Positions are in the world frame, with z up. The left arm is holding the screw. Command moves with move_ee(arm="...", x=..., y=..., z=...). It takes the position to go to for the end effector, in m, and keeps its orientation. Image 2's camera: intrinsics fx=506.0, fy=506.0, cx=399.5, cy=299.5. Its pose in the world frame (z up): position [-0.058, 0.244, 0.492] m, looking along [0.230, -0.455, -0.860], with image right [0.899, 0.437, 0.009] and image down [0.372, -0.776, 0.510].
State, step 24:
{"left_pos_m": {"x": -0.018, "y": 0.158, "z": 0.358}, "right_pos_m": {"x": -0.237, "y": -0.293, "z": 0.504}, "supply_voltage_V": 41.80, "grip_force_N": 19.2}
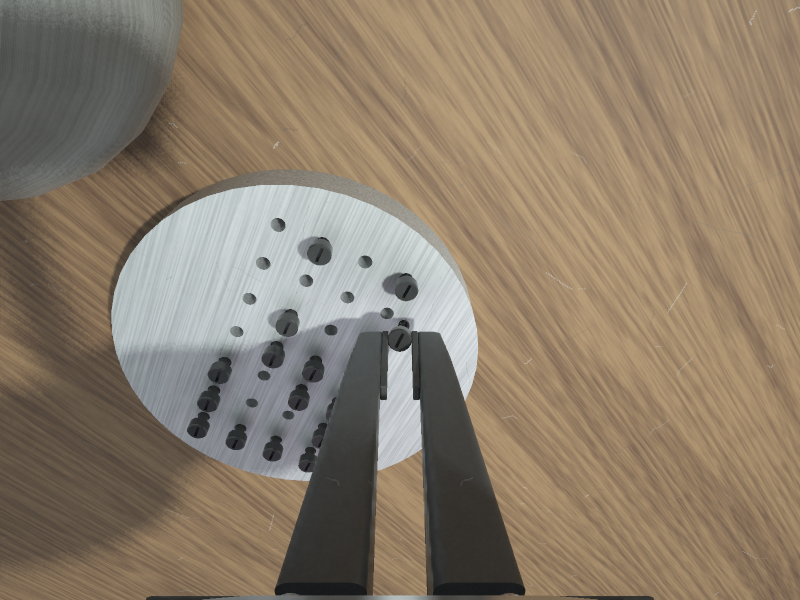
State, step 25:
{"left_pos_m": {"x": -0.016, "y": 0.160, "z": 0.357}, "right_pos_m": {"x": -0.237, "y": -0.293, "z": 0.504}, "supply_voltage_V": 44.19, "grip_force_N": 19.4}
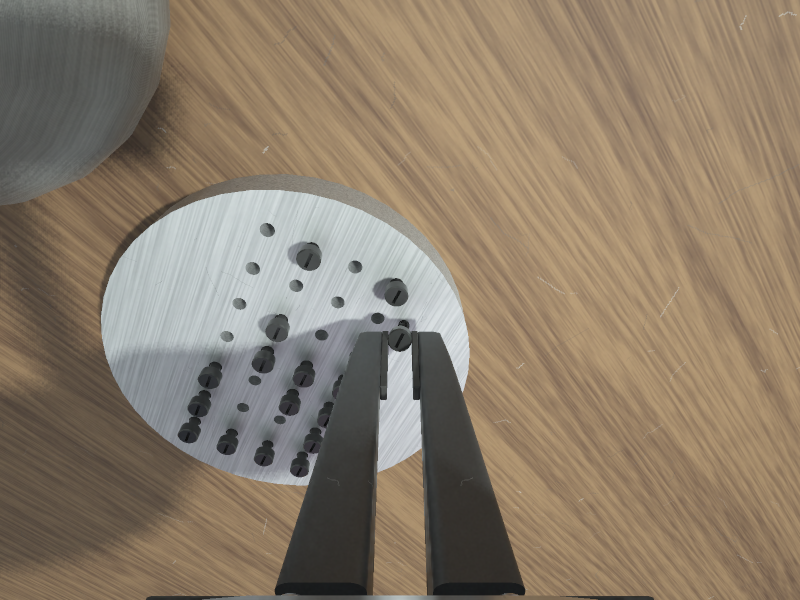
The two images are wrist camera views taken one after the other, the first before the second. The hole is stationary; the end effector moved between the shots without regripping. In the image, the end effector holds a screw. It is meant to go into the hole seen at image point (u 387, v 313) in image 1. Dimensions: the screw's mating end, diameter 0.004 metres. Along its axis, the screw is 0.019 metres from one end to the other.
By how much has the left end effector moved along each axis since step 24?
{"x": 0.002, "y": 0.002, "z": -0.001}
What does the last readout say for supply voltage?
44.19 V
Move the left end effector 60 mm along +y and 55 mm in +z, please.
move_ee(arm="left", x=-0.016, y=0.220, z=0.412)
